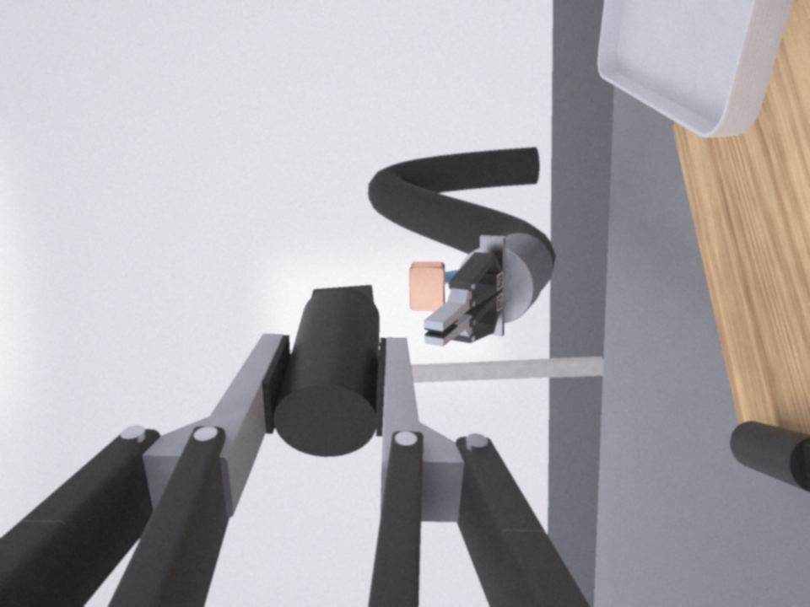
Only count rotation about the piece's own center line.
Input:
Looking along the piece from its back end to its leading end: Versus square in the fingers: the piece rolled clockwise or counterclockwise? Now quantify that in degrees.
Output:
counterclockwise, 7°

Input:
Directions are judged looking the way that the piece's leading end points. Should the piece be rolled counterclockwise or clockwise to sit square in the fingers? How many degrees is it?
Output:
clockwise, 7°

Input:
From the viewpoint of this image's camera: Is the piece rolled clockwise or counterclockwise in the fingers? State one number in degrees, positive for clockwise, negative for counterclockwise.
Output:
-7

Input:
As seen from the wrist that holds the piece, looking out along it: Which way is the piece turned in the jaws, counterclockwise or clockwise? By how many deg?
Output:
counterclockwise, 7°
